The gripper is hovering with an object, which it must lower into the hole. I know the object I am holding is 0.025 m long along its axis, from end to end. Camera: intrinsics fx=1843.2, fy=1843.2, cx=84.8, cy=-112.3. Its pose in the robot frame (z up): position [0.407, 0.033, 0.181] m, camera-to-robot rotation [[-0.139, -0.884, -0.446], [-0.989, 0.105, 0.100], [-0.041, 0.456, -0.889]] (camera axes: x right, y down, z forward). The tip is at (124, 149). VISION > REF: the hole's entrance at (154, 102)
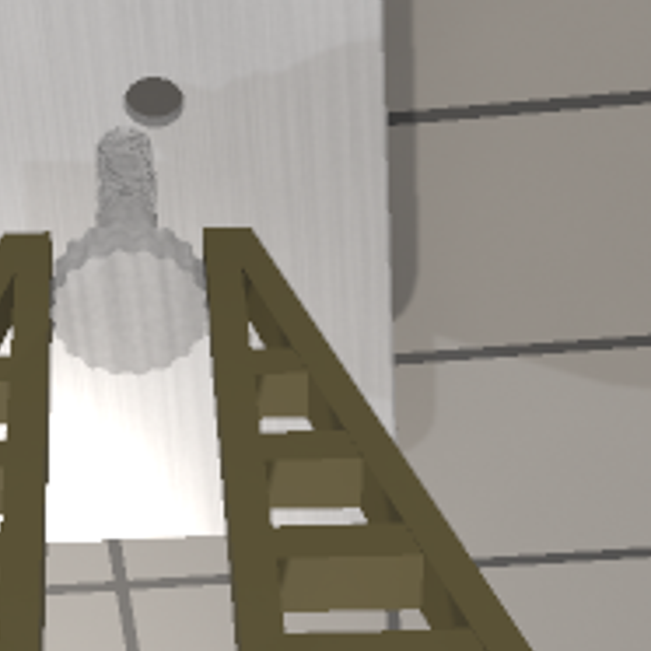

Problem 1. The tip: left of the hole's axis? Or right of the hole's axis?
Left

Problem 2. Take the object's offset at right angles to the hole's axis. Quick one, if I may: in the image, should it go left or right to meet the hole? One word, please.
right

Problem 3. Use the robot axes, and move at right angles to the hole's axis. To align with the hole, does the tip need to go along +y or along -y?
-y

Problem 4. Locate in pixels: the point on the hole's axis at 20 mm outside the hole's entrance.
(152, 216)

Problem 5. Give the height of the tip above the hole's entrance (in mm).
11 mm

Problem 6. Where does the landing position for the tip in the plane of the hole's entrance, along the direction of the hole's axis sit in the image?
(126, 92)

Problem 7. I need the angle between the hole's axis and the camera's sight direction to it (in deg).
34°

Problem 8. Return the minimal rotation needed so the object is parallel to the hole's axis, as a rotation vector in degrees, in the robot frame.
[-2, 0, 0]

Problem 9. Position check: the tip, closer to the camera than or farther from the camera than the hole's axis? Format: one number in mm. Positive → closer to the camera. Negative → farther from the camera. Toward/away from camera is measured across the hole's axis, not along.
1

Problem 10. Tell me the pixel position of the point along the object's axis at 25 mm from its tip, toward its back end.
(129, 311)

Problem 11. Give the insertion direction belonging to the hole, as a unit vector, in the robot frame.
[0.00, 0.00, -1.00]

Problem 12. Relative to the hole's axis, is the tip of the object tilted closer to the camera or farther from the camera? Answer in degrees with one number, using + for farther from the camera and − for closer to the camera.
0

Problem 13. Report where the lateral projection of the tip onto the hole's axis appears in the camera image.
(153, 160)
